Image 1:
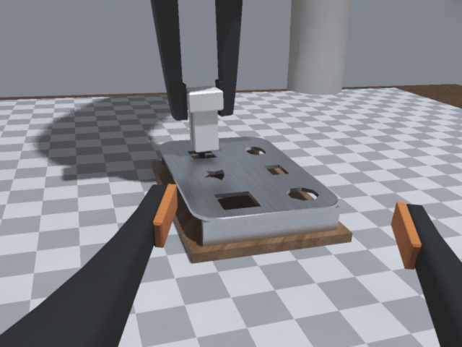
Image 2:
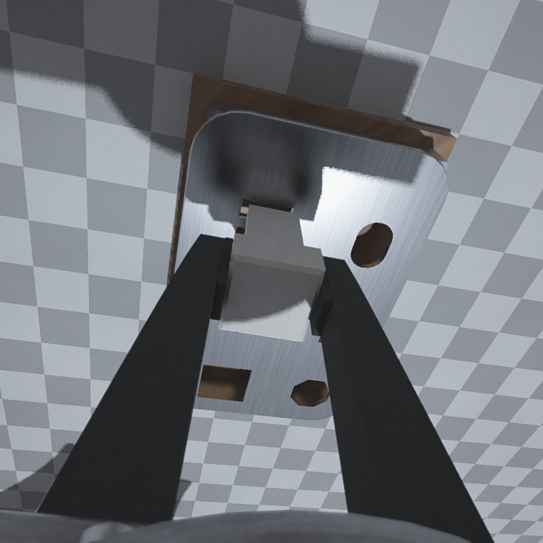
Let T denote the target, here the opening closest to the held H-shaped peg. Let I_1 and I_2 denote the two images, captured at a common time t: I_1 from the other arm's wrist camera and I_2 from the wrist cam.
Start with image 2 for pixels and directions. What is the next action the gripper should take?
Swing the held H-shaped peg's back end 2.1° right and 3.1° away from the camera, pivoting on its tip. Shift the held H-shaped peg 2 mm left. Then push it straight in.
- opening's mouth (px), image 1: [202, 154]
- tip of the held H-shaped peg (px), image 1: [204, 148]
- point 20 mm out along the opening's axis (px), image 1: [202, 124]
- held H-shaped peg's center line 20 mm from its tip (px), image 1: [203, 118]
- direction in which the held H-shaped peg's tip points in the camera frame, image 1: [0.03, 0.94, 0.34]
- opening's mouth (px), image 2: [262, 226]
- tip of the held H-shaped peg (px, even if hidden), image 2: [269, 230]
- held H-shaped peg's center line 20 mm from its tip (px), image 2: [269, 262]
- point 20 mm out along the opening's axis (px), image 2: [264, 259]
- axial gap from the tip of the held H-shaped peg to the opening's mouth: 4 mm
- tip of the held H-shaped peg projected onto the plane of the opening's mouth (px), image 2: [268, 224]
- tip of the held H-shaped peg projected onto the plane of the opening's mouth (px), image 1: [204, 153]
